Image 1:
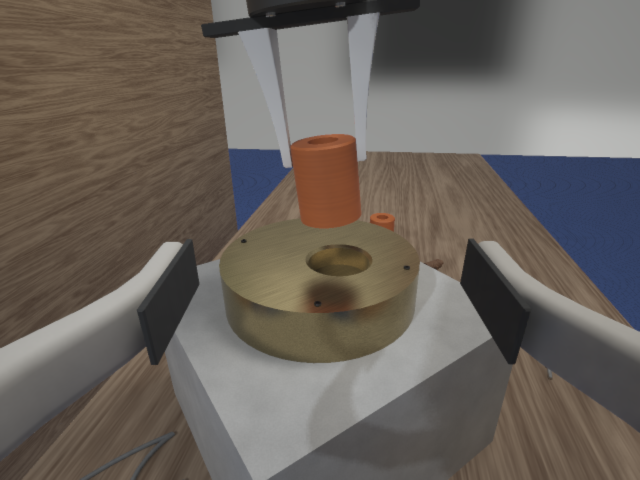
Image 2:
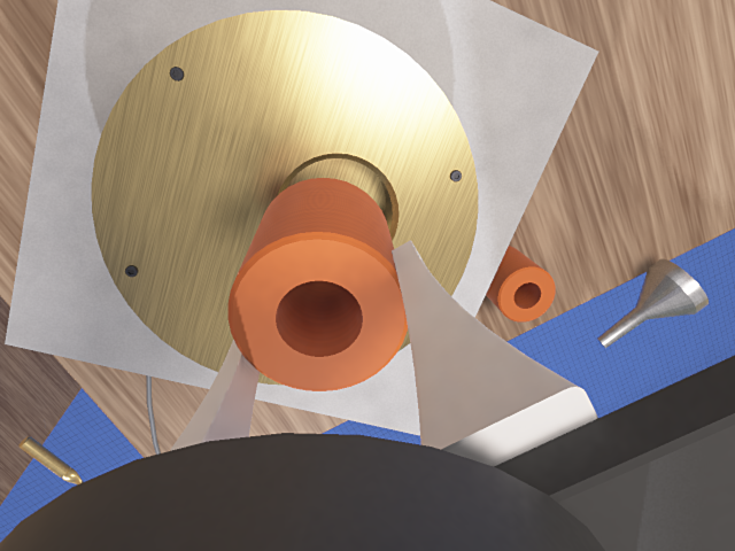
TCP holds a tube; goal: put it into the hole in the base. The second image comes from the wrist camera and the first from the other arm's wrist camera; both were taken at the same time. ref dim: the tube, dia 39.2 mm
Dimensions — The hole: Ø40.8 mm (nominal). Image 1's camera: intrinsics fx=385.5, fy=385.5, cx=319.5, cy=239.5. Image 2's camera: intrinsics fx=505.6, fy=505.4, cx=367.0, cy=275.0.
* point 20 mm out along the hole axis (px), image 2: [342, 232]
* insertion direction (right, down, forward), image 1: [0.01, 0.90, 0.43]
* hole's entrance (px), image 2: [337, 217]
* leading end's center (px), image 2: [324, 242]
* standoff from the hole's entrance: 29.7 mm
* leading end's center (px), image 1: [330, 215]
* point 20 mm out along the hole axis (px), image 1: [339, 231]
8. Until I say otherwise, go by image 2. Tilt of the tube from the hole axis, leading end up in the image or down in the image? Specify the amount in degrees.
up, 3.1°
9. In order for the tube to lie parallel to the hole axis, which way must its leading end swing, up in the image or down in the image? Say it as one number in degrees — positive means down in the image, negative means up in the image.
3.1
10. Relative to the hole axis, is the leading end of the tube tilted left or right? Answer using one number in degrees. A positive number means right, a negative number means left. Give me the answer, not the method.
4.8
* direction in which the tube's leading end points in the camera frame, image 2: [-0.05, -0.41, 0.91]
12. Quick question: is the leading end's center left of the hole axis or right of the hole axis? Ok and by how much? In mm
left, 6.3 mm
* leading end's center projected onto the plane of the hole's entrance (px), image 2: [319, 217]
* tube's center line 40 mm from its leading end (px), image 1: [324, 154]
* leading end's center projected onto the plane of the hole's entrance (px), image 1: [331, 256]
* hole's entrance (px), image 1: [338, 259]
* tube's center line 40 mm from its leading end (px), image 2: [320, 302]
